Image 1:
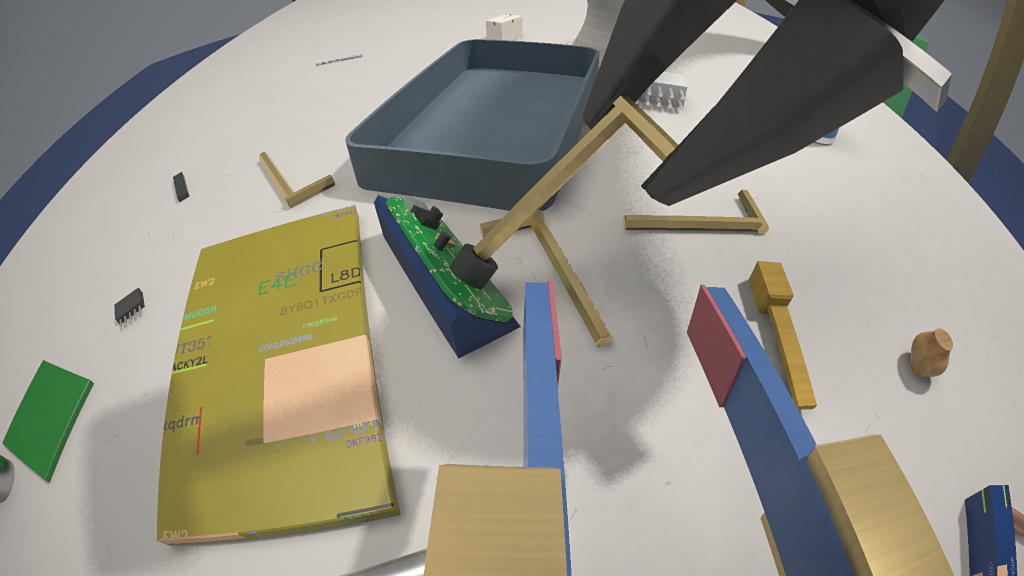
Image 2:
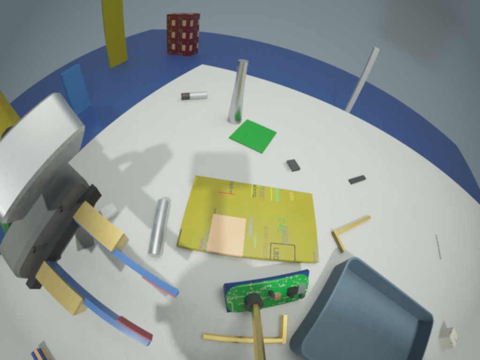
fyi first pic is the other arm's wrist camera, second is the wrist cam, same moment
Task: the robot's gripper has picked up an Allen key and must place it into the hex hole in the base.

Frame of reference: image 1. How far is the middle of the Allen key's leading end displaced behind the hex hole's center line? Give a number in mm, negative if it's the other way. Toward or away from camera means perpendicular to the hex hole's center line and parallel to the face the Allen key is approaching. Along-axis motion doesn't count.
-1

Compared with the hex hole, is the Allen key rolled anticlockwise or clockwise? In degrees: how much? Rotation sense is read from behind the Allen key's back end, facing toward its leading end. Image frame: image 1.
0 degrees

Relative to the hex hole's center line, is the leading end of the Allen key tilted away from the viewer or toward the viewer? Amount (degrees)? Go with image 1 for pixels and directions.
away, 8 degrees

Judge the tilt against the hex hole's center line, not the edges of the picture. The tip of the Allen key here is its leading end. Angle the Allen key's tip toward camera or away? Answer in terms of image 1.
toward

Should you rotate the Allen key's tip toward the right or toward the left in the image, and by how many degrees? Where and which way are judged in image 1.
Toward the right, 8°
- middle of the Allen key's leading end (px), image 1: (480, 254)
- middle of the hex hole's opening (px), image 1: (481, 256)
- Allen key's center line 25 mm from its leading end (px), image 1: (526, 207)
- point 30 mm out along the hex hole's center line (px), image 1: (528, 190)
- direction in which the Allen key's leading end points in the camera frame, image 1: [-0.67, 0.63, 0.40]
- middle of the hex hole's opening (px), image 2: (255, 306)
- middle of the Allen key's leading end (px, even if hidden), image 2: (255, 305)
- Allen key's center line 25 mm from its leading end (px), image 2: (257, 327)
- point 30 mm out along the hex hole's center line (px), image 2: (265, 331)
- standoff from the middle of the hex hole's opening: 1 mm
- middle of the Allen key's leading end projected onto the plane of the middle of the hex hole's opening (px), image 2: (255, 305)
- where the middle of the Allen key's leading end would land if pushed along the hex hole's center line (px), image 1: (479, 255)
